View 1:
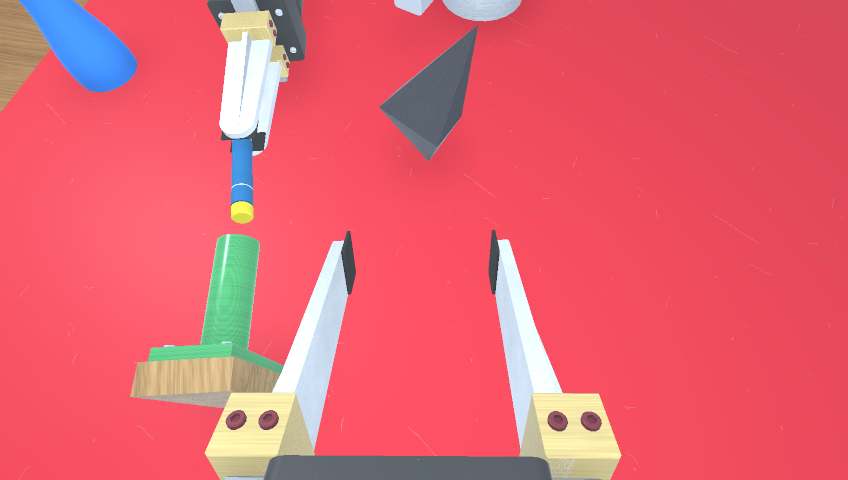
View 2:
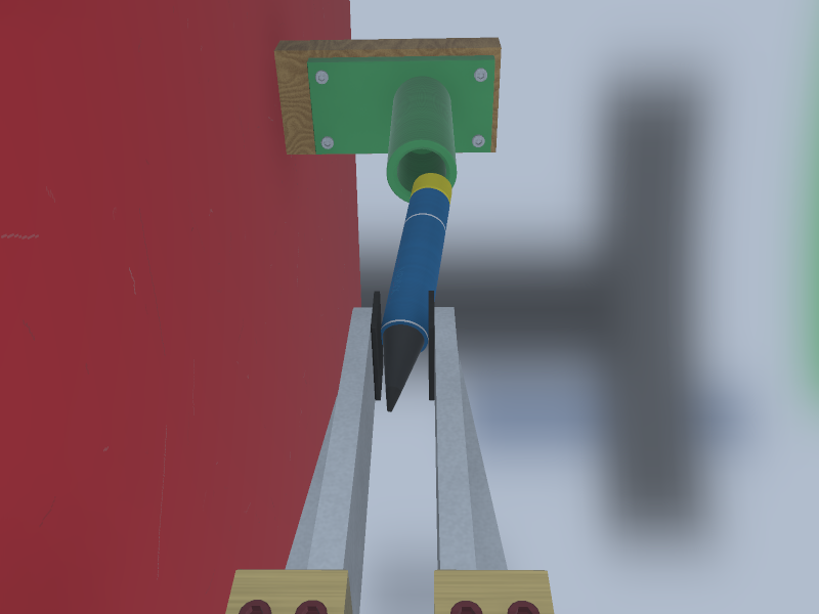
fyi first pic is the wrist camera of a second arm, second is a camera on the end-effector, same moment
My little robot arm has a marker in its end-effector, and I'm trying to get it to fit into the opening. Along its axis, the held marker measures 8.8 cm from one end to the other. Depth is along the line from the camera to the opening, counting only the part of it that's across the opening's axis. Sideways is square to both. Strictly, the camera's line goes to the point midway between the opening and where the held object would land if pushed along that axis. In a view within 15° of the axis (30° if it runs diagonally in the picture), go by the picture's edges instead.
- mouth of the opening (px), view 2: (421, 173)
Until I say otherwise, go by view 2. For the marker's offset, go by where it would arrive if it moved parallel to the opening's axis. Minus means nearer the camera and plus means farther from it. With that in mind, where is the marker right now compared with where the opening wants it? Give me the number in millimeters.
-2 mm
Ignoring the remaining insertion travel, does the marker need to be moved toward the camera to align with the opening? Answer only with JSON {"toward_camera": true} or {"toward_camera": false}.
{"toward_camera": false}
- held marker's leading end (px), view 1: (242, 218)
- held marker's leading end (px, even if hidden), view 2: (432, 187)
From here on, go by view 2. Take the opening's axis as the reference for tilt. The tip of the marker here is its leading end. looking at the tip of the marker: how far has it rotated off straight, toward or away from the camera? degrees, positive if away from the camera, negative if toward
-10°
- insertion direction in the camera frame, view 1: [0.05, 0.91, -0.41]
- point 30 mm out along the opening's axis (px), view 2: (421, 216)
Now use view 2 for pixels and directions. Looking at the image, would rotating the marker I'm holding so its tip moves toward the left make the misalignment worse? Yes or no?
No
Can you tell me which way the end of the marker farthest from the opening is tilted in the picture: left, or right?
Left
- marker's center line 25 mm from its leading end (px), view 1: (242, 186)
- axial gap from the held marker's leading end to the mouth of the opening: 14 mm
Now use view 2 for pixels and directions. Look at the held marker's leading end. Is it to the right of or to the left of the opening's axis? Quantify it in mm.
4 mm right
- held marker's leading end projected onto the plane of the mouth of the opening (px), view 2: (432, 169)
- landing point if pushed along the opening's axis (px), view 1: (239, 239)
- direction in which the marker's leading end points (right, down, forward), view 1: [0.22, 0.83, -0.52]
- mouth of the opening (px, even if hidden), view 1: (239, 242)
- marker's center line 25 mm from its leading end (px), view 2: (423, 238)
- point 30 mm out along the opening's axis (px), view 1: (245, 198)
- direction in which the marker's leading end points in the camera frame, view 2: [0.14, -0.70, 0.70]
